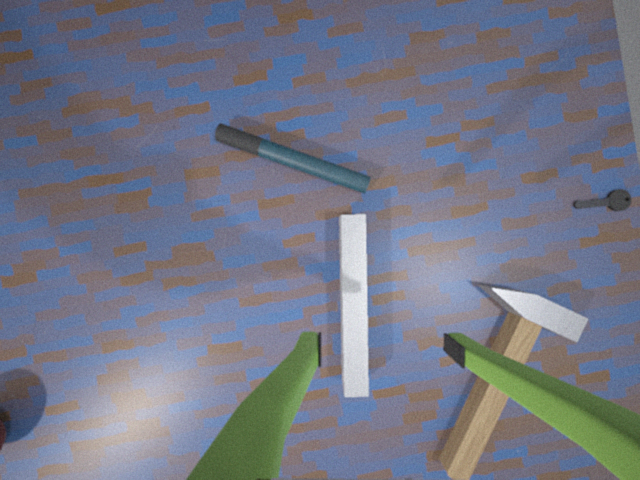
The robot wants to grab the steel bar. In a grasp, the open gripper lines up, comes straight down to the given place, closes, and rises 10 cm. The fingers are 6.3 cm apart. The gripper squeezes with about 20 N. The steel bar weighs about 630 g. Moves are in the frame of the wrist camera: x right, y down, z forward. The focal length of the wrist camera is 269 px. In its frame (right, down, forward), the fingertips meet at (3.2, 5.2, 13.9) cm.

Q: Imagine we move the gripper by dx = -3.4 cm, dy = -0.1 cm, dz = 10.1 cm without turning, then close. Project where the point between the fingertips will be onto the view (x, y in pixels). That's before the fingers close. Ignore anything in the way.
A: (318, 297)

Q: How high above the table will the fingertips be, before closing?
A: 0.9 cm

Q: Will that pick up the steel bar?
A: No

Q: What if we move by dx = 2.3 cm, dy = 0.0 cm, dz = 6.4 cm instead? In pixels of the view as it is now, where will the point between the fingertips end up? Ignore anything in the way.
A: (393, 309)

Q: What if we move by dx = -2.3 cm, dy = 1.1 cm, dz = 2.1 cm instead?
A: (335, 347)
